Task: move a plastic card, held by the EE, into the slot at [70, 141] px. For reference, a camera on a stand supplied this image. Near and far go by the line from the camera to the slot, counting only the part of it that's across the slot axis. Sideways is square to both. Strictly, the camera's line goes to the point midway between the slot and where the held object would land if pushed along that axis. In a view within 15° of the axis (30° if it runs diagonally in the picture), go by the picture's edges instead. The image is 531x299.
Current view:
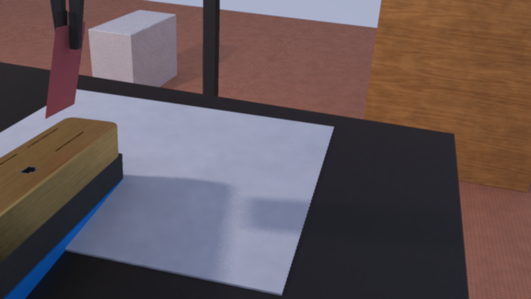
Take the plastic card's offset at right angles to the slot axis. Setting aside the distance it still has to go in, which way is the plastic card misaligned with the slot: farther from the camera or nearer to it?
Farther
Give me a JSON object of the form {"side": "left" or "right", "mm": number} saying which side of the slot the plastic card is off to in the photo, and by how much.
{"side": "left", "mm": 6.7}
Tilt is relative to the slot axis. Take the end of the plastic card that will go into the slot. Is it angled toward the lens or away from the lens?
Away from the lens
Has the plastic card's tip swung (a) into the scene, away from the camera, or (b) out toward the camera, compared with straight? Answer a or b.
a
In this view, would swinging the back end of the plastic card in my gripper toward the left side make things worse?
No
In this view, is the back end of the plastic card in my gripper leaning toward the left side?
No
